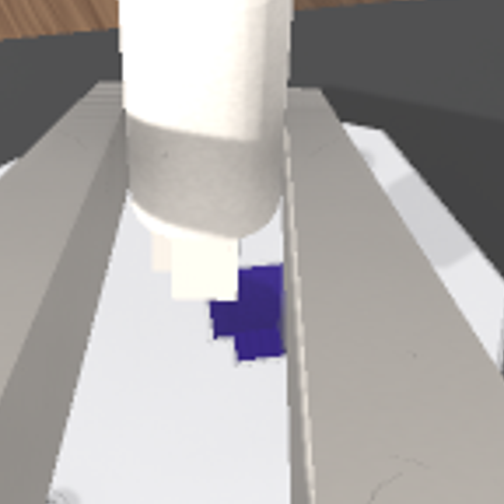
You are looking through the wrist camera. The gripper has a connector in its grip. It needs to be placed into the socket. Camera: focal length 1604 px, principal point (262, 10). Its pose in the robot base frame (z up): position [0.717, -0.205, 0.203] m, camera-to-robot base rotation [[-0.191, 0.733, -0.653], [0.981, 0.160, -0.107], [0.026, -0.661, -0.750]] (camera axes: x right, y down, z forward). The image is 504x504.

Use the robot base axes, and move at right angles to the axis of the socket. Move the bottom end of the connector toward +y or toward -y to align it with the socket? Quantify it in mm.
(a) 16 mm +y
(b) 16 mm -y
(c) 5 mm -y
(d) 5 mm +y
d
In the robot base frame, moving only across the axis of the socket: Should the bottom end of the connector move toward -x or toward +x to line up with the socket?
-x
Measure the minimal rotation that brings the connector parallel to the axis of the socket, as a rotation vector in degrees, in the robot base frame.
[0, 0, 0]
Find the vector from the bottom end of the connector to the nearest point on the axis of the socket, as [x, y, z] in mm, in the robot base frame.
[-6.6, 4.9, 0.0]
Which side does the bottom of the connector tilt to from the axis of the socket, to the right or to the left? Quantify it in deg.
0.0 degrees
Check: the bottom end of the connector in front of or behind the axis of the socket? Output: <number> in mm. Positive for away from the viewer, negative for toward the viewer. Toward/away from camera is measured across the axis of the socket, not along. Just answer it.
-6
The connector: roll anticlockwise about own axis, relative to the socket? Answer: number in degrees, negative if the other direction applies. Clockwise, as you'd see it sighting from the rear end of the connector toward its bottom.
-10.0
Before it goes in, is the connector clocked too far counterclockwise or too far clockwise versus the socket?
clockwise
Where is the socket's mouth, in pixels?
(260, 311)
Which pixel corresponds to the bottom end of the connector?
(207, 252)
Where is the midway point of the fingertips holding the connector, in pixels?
(208, 127)
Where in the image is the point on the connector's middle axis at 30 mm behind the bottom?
(207, 72)
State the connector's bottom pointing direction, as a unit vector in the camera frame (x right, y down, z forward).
[-0.03, 0.66, 0.75]
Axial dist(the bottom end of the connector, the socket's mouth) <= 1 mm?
no
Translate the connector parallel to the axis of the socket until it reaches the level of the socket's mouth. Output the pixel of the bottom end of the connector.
(207, 353)
